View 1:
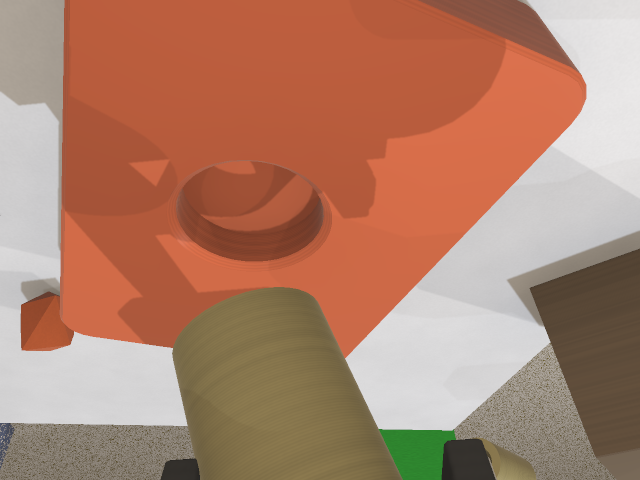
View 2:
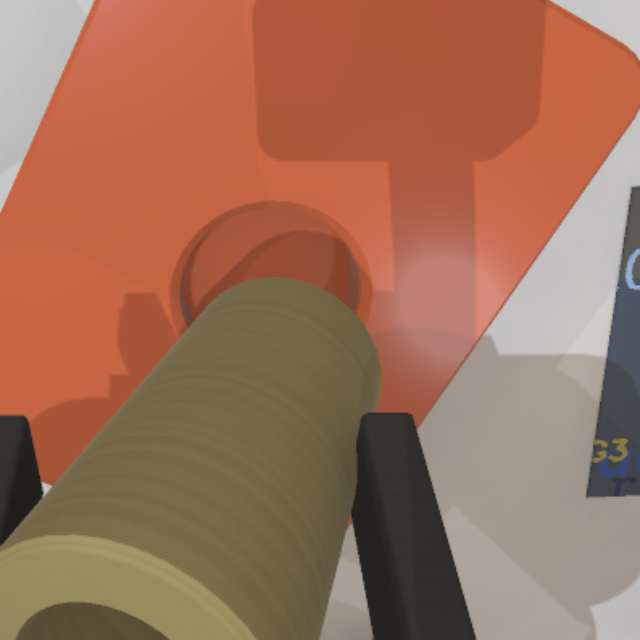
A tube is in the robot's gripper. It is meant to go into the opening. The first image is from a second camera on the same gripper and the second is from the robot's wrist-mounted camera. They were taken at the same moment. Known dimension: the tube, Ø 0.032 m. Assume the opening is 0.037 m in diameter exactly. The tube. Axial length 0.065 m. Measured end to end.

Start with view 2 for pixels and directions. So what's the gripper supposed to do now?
Swing the tube's tail end 19 deg right and 5 deg away from the camera, pivoting on its leading end. Then slide it straight in.

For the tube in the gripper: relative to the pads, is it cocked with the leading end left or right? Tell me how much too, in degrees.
right, 19 deg
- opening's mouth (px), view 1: (250, 222)
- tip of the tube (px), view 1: (250, 337)
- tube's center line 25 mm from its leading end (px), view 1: (290, 452)
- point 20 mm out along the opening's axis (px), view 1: (246, 289)
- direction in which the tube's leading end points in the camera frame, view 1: [-0.37, -0.70, 0.61]
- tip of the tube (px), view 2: (281, 369)
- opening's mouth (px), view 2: (270, 298)
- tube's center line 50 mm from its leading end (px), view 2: (173, 577)
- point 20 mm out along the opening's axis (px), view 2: (281, 342)
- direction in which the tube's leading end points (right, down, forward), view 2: [0.32, -0.31, 0.89]
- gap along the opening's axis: 31.7 mm
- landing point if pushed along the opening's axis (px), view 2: (264, 294)
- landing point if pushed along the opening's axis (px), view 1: (256, 224)
